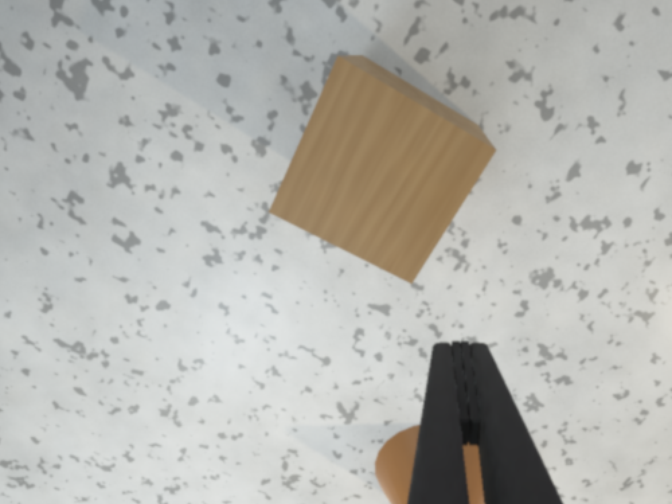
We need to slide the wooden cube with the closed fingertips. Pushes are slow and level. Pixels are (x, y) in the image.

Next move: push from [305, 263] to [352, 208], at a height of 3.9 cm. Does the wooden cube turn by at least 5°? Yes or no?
No
